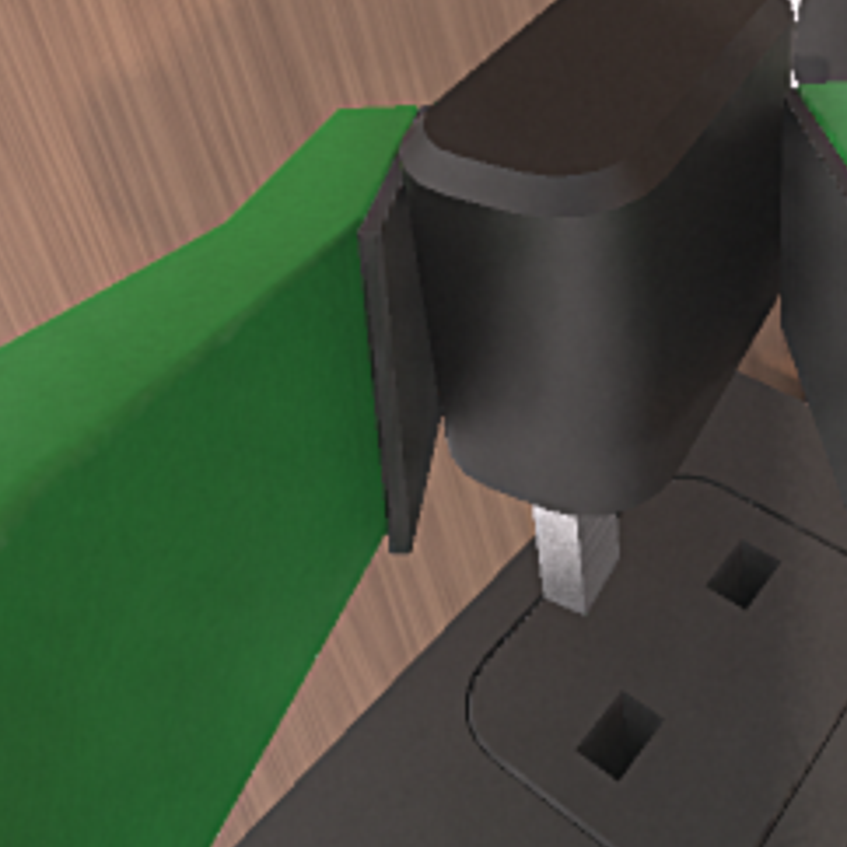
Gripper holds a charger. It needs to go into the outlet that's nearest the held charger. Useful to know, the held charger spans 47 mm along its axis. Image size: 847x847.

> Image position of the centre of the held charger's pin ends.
(638, 489)
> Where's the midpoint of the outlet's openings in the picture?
(685, 649)
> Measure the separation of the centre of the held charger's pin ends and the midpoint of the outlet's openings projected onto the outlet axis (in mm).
22.0
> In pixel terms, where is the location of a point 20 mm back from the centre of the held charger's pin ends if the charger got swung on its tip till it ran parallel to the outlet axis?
(631, 322)
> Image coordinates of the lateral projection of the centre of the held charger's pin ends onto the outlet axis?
(682, 495)
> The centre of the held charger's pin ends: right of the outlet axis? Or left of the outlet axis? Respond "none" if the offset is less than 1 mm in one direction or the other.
Left
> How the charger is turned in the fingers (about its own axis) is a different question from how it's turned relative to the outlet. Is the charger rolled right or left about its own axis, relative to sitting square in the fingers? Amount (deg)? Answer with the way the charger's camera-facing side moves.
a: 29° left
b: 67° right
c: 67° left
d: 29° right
a
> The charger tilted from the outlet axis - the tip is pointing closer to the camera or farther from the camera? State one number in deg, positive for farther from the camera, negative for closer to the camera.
0
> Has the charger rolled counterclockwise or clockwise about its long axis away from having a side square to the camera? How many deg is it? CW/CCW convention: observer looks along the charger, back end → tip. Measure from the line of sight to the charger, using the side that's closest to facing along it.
29° clockwise
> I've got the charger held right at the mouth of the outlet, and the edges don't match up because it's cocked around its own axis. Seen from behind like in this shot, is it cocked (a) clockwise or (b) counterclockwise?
b
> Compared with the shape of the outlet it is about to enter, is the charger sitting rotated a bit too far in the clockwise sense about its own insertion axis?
No
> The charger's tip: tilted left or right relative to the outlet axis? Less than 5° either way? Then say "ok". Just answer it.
ok
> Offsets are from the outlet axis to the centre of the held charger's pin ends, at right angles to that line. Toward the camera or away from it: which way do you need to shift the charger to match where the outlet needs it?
Toward
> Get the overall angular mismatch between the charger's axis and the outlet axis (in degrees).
1
